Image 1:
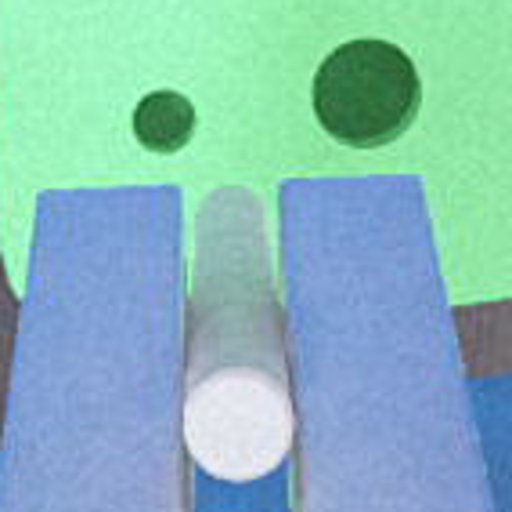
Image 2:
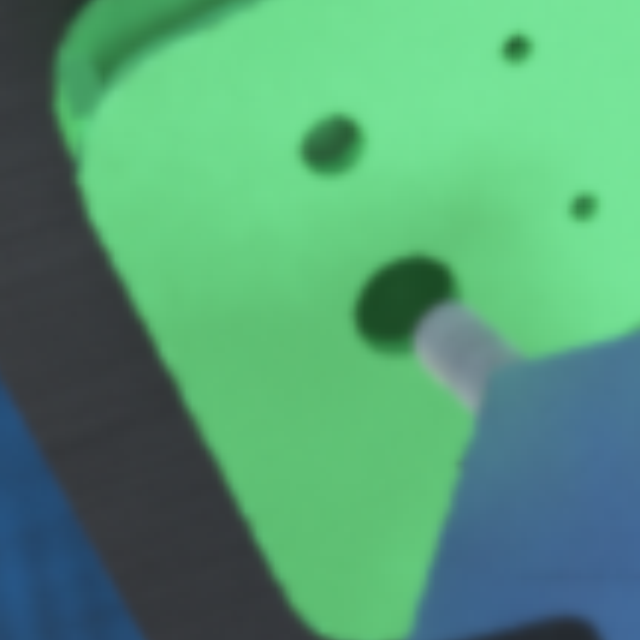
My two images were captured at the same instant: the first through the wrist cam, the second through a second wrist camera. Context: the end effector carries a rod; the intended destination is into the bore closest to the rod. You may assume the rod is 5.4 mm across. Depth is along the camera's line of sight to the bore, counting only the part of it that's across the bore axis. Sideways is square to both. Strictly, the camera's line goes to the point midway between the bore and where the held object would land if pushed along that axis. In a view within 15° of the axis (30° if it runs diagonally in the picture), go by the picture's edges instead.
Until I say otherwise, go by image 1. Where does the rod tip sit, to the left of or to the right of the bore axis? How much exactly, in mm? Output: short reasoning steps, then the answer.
Tip at (231, 221), bore at (164, 121)
Gap along the axis ≈ 31.4 mm
Pushed straight in, it lands at (195, 110)
Its miss has a component of 33.5 px to the right
Scale that way ≈ 11.58 px/mm
Offset = 33.5 / 11.58 = 2.9 mm
Final answer: right, 2.9 mm
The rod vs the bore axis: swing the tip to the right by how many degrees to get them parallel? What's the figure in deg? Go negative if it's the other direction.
-3
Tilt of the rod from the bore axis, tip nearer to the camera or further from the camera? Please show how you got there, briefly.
If it were straight, the rod would be seen about 18° from end-on
It's seen about 10° from end-on
Its tail end leans 18 - 10 = 8° nearer to the camera, so its tip points further from the camera
Final answer: further
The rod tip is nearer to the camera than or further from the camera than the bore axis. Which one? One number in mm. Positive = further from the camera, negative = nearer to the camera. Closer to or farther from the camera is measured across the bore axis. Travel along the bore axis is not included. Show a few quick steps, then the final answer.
Image 1: tip at (231, 221), bore at (164, 121)
Image 2: tip at (446, 335), bore at (333, 145)
Let g be the gap along the axis, d the offset away from image 1's camera, and s the offset to the right in image 1
s ≈ 2.9 mm
In image 1 it looks 8.2 mm out along the axis: 0.27 g + 0.96 d - 0.03 s = 8.2
In image 2 it looks 16.9 mm out along the axis: 0.46 g + 0.09 d + 0.88 s = 16.9
Solving: g = 31.2 mm, d = -0.1 mm
Final answer: -0.1
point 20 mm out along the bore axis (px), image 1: (181, 189)
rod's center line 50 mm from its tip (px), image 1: (237, 394)
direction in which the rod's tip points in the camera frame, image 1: [-0.02, 0.06, 1.00]
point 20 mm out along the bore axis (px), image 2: (389, 245)
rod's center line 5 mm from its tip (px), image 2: (470, 357)
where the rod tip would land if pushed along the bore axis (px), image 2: (352, 168)
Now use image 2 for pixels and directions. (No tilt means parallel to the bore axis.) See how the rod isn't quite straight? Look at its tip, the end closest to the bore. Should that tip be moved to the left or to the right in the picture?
Right
